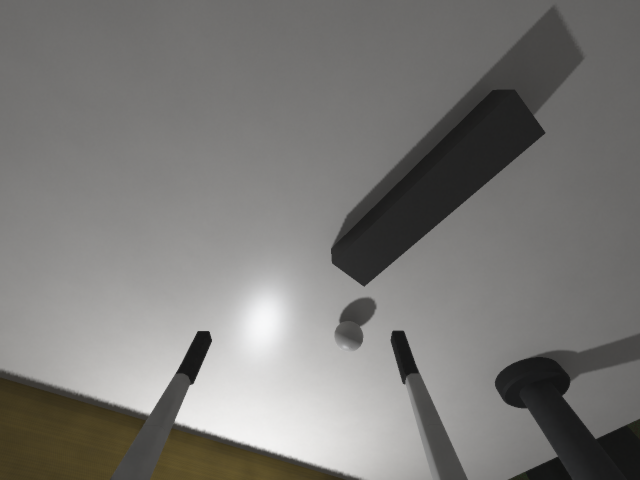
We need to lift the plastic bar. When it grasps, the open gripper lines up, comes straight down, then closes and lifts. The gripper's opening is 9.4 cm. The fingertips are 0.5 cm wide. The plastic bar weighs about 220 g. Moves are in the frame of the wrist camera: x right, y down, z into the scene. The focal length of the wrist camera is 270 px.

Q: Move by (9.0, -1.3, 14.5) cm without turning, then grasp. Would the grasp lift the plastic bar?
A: No.

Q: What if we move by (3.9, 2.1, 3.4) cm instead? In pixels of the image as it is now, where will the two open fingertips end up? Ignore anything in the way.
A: (291, 350) and (436, 349)

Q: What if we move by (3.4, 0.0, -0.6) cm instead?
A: (274, 339) and (462, 339)

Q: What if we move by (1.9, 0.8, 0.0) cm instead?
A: (247, 351) and (427, 351)

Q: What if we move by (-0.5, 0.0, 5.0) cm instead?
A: (232, 311) and (365, 310)

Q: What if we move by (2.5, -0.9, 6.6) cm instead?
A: (278, 293) and (401, 293)

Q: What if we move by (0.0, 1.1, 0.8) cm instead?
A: (216, 350) and (387, 349)

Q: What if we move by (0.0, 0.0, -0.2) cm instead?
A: (209, 337) and (391, 336)

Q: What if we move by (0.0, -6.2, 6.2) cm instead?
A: (244, 224) and (369, 224)
